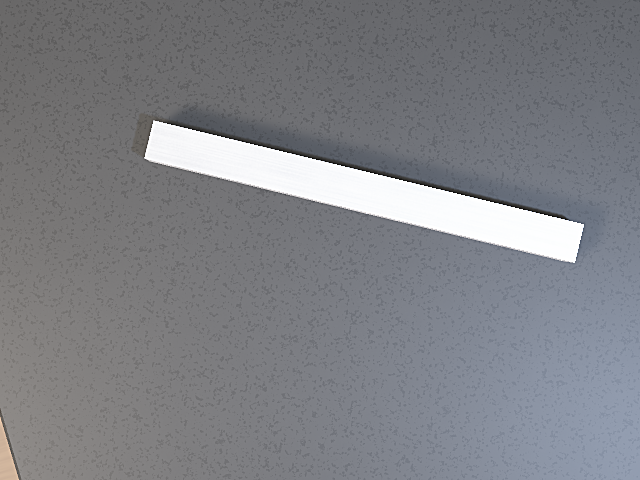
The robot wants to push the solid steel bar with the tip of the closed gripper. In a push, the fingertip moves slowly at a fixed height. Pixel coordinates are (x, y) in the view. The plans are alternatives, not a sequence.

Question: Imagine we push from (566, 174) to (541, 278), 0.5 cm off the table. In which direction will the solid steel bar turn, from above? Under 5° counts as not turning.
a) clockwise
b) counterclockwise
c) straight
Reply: a

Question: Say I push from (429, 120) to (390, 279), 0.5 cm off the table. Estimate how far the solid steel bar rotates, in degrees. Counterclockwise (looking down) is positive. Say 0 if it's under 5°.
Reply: -29

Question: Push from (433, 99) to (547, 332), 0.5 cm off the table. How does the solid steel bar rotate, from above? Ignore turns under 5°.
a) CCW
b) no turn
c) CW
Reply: c
